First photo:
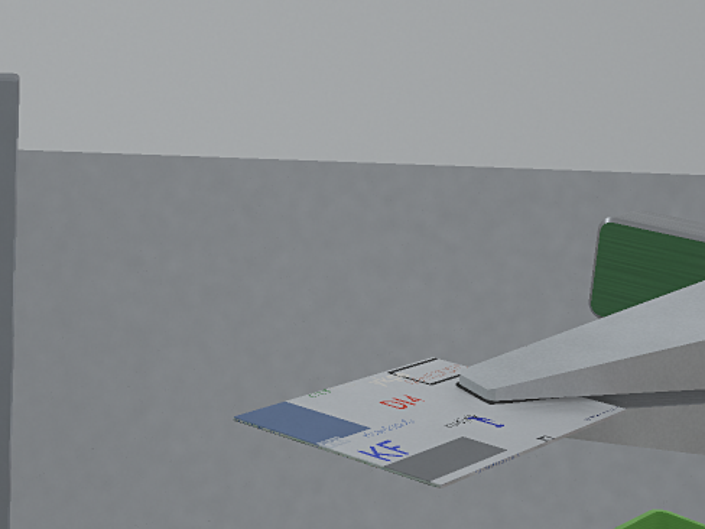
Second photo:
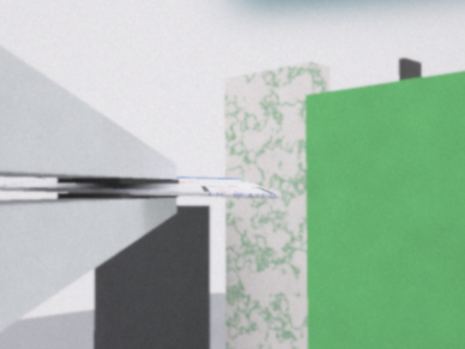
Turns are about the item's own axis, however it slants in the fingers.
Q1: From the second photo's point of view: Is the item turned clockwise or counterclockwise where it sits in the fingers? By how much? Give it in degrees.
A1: 2° clockwise

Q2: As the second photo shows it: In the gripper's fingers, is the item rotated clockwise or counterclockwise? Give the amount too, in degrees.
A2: 2° clockwise

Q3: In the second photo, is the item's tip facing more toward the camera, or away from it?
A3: Away

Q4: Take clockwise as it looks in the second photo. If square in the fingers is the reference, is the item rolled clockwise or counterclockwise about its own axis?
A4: Clockwise
